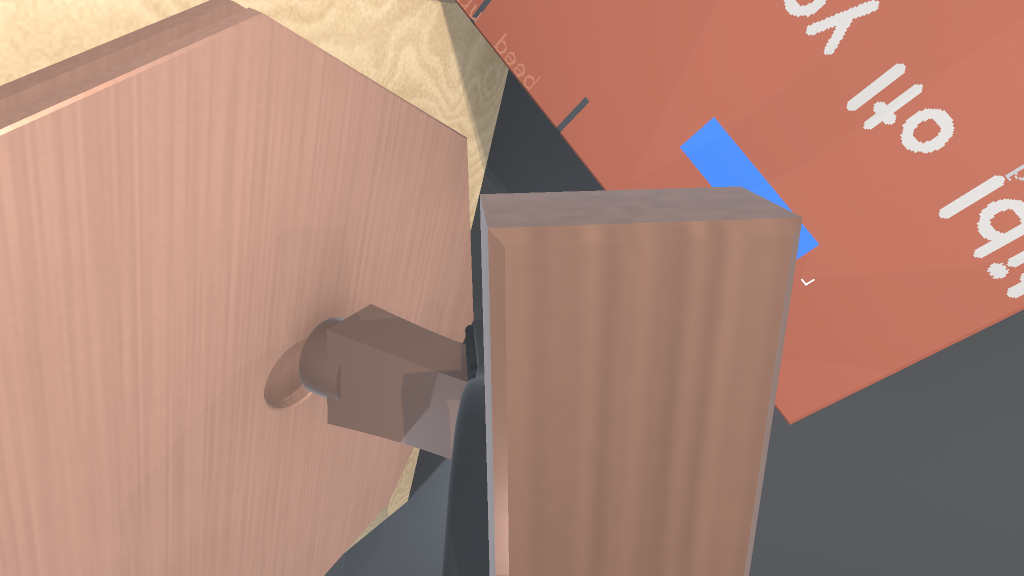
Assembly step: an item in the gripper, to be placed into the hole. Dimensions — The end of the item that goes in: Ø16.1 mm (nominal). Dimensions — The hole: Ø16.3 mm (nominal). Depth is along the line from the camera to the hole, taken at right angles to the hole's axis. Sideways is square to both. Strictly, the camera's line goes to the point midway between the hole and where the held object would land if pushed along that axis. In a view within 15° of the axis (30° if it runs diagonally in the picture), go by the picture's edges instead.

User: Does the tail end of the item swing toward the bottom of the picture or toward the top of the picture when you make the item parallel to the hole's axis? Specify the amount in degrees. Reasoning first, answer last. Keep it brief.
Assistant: Tip at (324, 354)
20 mm back along its center line: (407, 383)
If it were straight, that would be at (397, 402)
The difference has a component of 21.4 px toward the top of the picture
At about 5.28 px/mm, that's 21.4 / 5.28 = 4.1 mm
Its tail end leans asin(4.1 / 20) = 12° that way, so its tip points toward the bottom of the picture
Answer: down, 12 degrees
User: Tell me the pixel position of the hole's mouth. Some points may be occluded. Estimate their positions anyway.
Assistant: (298, 374)
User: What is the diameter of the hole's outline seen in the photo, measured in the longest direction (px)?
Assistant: 83 px
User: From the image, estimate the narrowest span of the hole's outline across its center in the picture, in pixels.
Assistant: 45 px
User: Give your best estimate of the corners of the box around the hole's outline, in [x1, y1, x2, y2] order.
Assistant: [266, 338, 328, 409]
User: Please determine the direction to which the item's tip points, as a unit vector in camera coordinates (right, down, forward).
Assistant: [-0.90, -0.25, 0.35]
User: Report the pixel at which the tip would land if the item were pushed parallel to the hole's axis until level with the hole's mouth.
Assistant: (316, 348)
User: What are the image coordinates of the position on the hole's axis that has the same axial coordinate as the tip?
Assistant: (306, 379)
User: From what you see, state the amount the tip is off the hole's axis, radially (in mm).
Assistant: 6.2 mm
